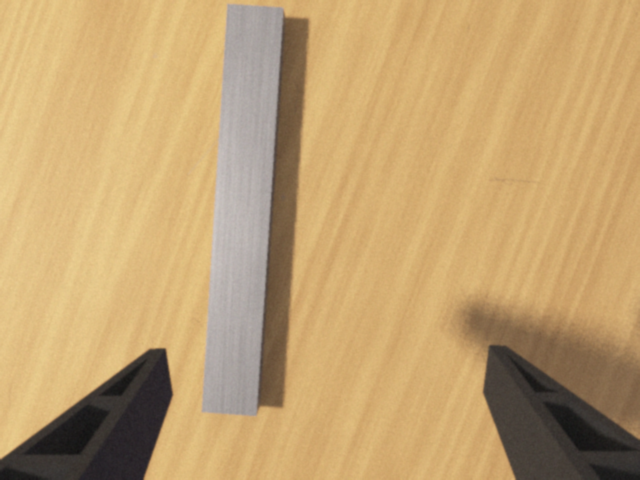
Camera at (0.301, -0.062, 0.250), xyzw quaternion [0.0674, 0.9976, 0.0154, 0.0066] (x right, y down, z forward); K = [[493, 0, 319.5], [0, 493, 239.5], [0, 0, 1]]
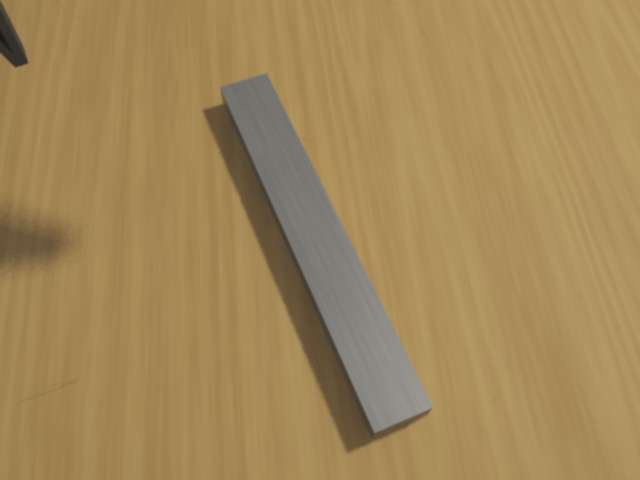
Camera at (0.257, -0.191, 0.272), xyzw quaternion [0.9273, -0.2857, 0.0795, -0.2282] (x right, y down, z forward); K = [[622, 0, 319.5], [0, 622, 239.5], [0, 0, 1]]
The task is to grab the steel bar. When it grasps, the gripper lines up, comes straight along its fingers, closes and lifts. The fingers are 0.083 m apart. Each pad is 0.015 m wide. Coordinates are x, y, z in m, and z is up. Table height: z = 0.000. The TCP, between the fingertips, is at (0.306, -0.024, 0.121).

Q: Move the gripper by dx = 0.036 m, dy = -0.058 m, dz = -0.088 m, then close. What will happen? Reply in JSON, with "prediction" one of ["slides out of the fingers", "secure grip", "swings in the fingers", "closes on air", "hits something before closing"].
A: {"prediction": "closes on air"}

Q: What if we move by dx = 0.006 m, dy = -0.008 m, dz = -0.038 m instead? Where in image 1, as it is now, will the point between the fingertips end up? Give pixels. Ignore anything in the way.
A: (306, 315)

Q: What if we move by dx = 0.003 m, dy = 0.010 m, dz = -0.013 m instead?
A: (319, 394)
